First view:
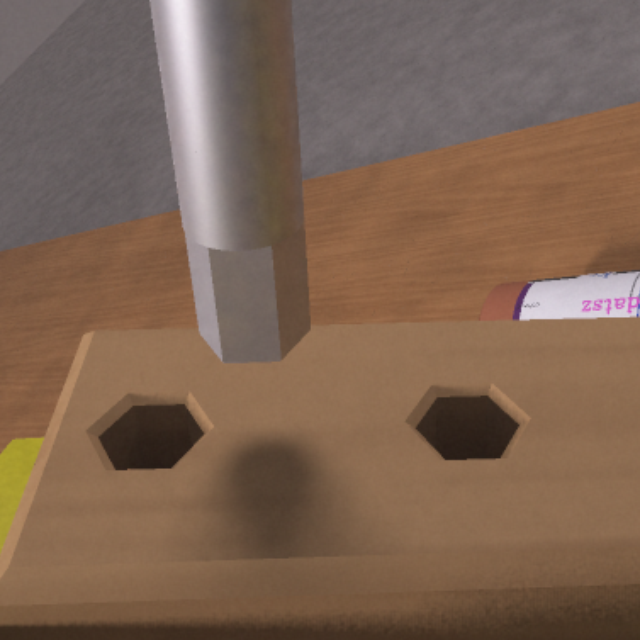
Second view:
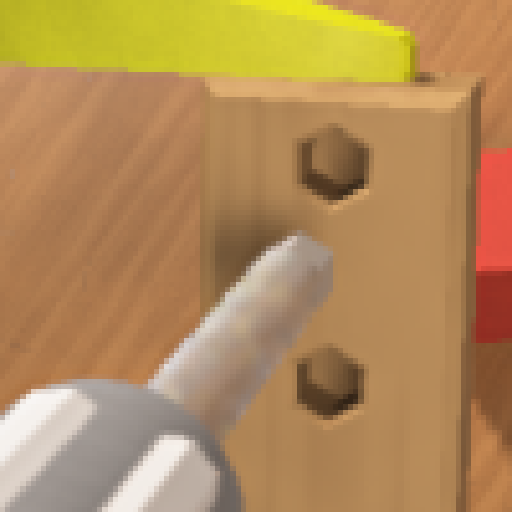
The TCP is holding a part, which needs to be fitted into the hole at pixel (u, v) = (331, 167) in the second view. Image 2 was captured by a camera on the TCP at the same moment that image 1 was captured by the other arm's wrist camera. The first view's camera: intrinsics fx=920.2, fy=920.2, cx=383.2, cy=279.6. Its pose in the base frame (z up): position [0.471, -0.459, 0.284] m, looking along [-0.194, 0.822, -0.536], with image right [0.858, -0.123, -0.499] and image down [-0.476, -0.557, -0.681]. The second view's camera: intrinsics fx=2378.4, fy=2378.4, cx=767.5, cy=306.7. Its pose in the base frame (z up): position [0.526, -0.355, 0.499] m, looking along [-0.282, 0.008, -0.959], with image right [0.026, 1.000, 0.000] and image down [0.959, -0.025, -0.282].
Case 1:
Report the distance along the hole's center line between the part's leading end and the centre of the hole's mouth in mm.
10.1 mm
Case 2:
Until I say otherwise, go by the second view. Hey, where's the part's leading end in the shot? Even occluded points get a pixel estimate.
[302, 267]
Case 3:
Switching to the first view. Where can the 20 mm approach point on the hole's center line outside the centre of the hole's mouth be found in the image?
[107, 213]
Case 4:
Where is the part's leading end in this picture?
[255, 336]
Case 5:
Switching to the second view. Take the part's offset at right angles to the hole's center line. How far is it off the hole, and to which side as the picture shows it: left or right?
1.9 mm to the left
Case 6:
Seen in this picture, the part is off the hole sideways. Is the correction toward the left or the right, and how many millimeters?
Toward the right, 1.9 mm
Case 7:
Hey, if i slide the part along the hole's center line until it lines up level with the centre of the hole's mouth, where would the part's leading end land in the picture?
[318, 248]
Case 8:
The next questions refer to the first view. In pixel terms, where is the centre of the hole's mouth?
[150, 428]
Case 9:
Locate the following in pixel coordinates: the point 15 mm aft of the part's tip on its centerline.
[236, 151]
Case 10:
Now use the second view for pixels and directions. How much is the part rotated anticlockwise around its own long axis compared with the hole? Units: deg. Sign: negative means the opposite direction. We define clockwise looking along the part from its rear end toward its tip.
+1
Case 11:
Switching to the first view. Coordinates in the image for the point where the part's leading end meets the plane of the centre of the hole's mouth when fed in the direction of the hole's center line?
[266, 437]
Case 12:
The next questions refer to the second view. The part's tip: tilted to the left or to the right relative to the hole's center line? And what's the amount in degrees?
0°
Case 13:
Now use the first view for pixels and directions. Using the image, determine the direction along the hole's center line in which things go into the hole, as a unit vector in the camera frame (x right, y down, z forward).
[0.00, 0.83, 0.56]
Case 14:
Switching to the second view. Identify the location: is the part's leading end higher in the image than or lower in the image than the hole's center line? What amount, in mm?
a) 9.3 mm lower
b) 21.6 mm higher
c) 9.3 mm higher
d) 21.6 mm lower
a
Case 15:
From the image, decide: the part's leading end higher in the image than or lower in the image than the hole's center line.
lower
